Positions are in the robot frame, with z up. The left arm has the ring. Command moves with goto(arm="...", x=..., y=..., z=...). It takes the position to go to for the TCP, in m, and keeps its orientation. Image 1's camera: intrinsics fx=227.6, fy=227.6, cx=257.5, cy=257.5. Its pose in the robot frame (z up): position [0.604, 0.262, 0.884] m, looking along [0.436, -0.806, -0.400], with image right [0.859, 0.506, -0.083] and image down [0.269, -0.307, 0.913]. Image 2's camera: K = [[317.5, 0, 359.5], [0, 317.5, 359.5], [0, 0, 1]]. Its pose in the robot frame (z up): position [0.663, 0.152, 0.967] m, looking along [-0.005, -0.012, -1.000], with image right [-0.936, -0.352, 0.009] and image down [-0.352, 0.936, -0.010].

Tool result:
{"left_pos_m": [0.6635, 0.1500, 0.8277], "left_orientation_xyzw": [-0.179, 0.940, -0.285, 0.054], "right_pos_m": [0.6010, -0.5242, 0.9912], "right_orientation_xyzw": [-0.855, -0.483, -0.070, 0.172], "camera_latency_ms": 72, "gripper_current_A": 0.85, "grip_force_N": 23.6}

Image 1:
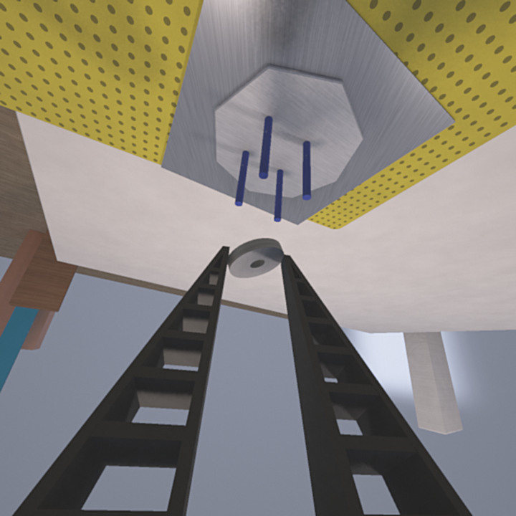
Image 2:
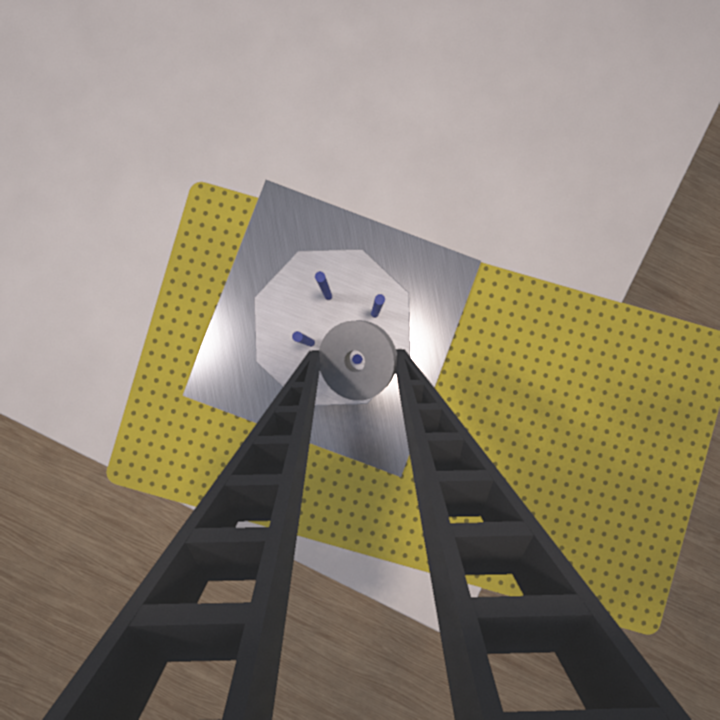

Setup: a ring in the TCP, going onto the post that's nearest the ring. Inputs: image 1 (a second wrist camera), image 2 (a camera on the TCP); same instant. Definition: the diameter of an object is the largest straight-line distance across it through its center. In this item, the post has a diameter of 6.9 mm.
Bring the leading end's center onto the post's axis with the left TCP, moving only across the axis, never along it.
goto(arm="left", x=0.6647, y=0.1496, z=0.8277)

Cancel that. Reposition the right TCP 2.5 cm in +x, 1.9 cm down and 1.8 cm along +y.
goto(arm="right", x=0.6260, y=-0.5062, z=0.9722)
